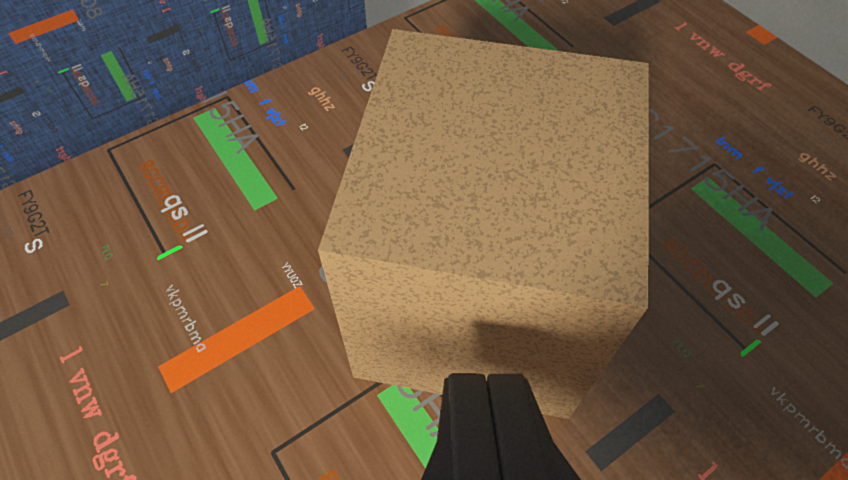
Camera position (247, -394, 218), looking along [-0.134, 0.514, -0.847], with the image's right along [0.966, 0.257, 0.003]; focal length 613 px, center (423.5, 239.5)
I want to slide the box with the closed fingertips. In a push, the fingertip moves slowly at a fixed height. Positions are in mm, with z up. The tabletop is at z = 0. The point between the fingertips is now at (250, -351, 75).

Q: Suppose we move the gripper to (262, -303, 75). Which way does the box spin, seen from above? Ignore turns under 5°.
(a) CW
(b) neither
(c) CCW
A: c

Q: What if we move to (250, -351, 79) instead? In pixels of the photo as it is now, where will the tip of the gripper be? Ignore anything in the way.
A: (485, 411)
